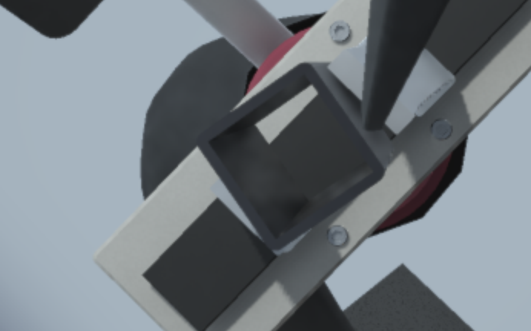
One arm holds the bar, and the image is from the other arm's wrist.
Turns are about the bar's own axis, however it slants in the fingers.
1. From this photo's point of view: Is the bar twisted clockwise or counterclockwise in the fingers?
Clockwise

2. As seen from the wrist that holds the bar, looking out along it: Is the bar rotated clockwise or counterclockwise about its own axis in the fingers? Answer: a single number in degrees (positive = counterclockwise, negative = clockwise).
11
